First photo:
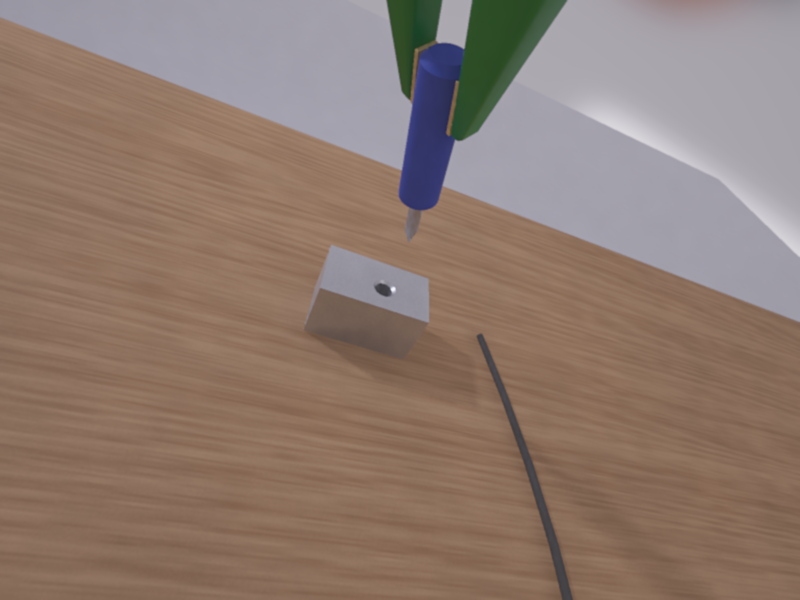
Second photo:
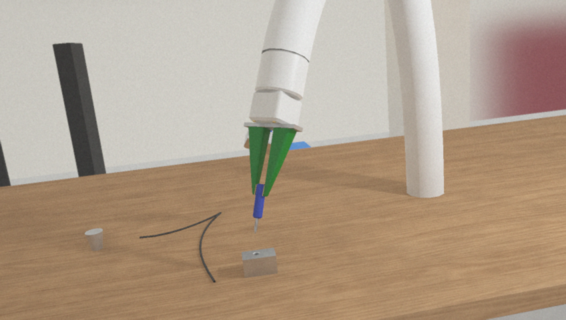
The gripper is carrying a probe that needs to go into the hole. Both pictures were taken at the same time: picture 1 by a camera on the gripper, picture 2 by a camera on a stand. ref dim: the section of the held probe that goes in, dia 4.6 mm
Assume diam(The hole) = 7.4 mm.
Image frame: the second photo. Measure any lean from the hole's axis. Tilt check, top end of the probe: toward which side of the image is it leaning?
Right

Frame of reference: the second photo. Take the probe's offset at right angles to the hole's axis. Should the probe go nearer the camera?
Yes

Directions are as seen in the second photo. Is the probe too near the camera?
No

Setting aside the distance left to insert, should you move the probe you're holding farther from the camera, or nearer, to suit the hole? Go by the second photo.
Nearer

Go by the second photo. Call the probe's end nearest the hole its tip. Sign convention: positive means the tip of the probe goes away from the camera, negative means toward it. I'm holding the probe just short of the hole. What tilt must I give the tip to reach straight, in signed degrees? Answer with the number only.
16

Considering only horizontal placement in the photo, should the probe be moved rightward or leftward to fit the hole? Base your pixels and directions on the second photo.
It should be moved leftward.
